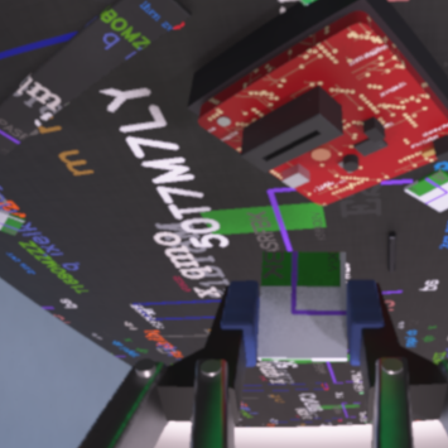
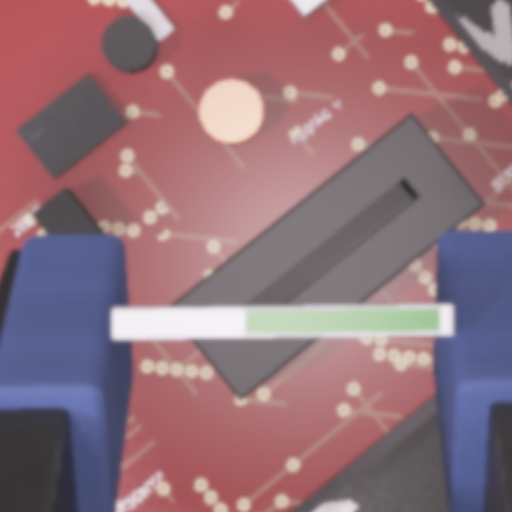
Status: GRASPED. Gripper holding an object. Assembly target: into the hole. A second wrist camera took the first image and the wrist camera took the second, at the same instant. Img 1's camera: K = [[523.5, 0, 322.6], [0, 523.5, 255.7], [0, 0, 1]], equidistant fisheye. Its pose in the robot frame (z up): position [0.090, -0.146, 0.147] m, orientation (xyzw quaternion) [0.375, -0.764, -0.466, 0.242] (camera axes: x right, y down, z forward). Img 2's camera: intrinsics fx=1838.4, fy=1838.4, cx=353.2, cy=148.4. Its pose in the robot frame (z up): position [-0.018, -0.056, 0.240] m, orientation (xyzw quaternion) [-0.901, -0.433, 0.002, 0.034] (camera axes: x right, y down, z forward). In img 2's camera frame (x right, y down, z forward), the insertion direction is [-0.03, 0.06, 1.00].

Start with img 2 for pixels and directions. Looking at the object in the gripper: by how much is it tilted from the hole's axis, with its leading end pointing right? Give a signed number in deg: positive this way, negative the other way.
-1
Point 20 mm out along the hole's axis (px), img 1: (289, 194)
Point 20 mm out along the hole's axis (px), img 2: (328, 255)
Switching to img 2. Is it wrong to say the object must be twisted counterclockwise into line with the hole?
No
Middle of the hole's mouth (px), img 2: (326, 256)
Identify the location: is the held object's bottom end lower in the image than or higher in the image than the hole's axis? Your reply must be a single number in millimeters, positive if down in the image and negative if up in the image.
5.6
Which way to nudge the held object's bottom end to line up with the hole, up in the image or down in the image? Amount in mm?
Up, 5.6 mm
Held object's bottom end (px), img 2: (279, 317)
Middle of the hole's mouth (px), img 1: (290, 146)
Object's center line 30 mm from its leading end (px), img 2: (283, 321)
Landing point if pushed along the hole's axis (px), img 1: (303, 135)
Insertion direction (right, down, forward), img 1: [-0.02, -0.89, 0.45]
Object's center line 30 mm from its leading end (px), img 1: (302, 352)
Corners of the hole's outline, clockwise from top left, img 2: (232, 315), (404, 177), (420, 196), (247, 335)
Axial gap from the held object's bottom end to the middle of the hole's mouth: 43.9 mm
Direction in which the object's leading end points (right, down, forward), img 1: [0.00, -0.90, 0.43]
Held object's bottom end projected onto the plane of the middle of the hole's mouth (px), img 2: (285, 306)
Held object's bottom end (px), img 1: (304, 252)
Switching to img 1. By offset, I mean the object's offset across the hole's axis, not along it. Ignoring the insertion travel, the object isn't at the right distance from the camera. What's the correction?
Move it farther from the camera.
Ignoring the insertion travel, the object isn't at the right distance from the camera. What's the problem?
It's too close to the camera.
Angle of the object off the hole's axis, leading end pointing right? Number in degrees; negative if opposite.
1
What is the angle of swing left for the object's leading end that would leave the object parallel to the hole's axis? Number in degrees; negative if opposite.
1
